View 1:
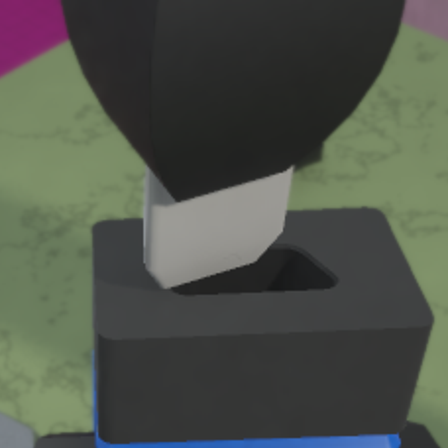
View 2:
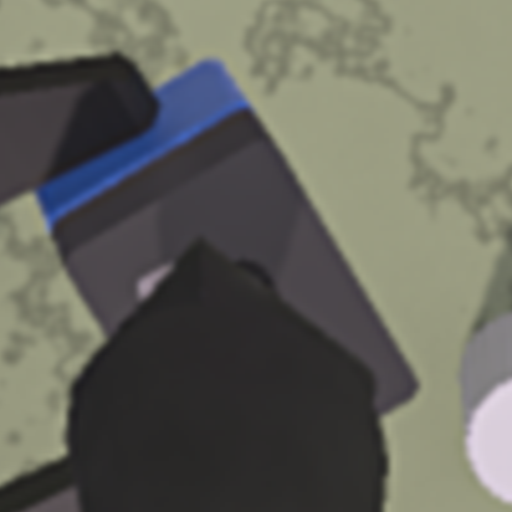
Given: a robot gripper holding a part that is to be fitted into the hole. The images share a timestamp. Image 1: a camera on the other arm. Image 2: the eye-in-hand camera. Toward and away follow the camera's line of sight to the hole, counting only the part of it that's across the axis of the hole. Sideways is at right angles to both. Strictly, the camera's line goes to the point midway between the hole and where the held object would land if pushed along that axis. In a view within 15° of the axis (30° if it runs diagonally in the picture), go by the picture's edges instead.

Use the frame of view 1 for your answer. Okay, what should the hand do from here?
Tilt the part's back end 8 degrees away from the camera, pivoting on its tip. Roll it 21 degrees clockwise, as seen from its back end. Shift the part 3.3 mm right and 0.8 mm away from the camera. Then guide it straight in.
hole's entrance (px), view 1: [249, 268]
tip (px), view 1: [199, 260]
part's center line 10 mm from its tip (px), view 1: [212, 116]
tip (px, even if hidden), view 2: [216, 290]
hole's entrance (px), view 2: [243, 327]
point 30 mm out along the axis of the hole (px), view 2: [327, 483]
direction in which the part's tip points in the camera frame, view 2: [-0.02, -0.33, 0.94]
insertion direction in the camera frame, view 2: [-0.15, -0.27, 0.95]
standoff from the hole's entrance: 0.9 mm
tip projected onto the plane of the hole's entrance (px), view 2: [214, 286]
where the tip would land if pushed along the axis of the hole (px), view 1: [198, 272]
